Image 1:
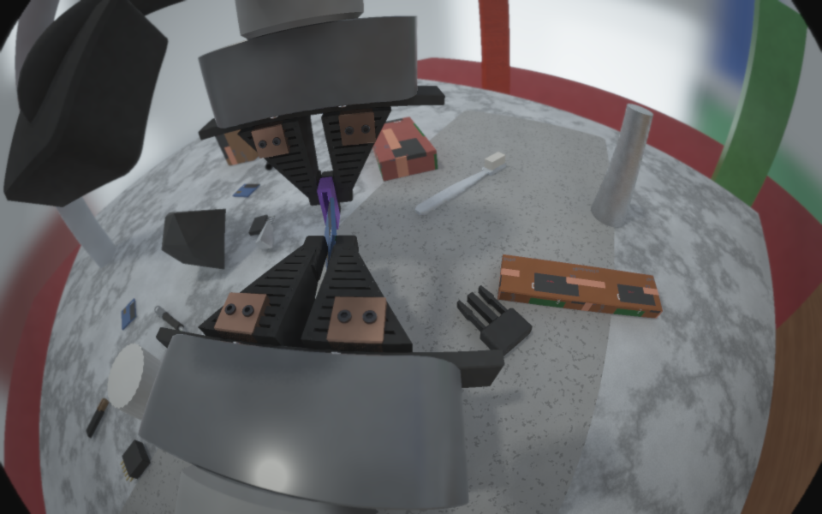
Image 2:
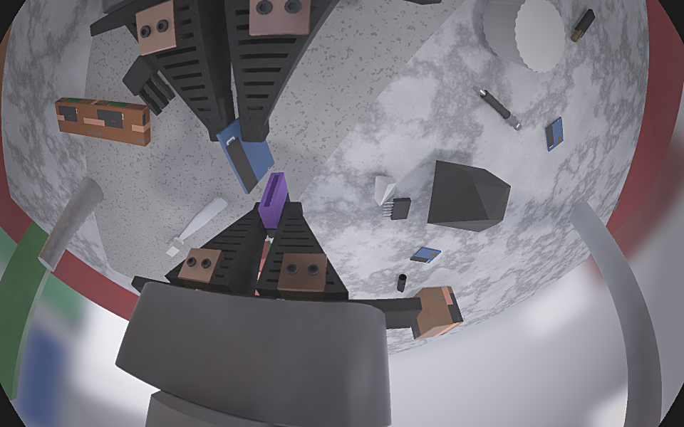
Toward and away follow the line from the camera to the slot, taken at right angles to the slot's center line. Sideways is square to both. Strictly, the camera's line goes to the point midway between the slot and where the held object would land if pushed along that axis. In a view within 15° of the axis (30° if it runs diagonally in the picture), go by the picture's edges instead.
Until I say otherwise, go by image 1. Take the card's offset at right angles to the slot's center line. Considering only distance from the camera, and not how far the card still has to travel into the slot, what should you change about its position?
Move it farther from the camera
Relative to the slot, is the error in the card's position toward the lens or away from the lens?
Toward the lens
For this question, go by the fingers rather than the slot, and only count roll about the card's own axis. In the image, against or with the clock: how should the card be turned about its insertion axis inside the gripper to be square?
against the clock
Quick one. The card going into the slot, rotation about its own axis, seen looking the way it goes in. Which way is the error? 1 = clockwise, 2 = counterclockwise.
1
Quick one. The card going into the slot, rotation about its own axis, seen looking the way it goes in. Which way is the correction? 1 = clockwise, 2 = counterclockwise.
2
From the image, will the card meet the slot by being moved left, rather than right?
Yes
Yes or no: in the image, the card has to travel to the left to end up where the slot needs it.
Yes
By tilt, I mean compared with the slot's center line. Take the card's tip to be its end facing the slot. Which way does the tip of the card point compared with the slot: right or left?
Left
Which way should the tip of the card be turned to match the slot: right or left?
Right
